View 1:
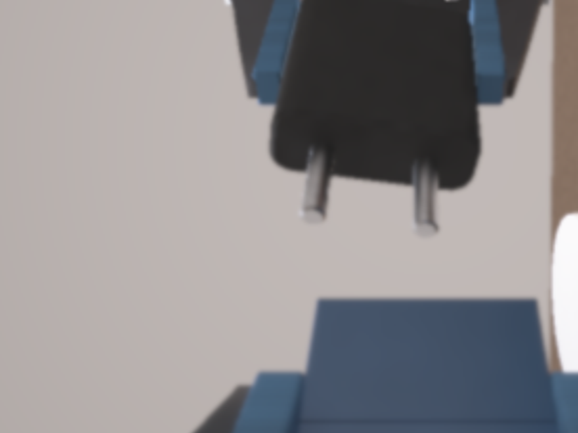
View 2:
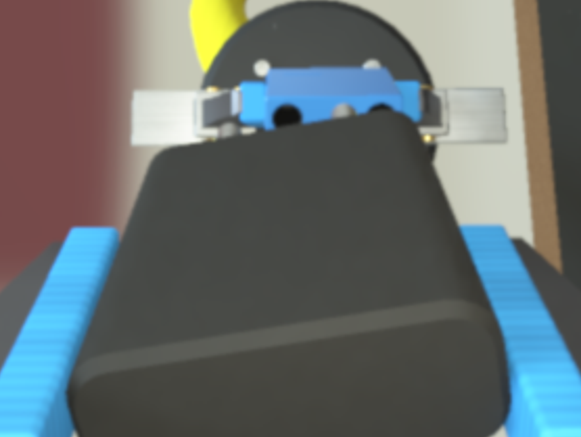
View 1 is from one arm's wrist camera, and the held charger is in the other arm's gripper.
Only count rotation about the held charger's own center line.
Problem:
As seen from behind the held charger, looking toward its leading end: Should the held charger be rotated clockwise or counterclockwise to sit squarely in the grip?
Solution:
Clockwise

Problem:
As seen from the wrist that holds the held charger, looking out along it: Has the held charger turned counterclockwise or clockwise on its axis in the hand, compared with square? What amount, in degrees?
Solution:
Counterclockwise, 10.1 deg

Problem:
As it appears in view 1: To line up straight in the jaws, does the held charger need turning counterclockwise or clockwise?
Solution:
Counterclockwise
